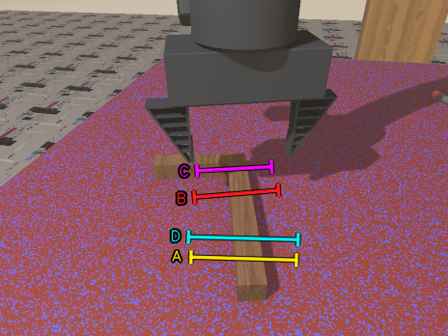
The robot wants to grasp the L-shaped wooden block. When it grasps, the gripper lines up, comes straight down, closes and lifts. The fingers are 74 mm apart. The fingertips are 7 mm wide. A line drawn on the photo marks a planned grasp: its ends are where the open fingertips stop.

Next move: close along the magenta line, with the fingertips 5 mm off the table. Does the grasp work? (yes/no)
no
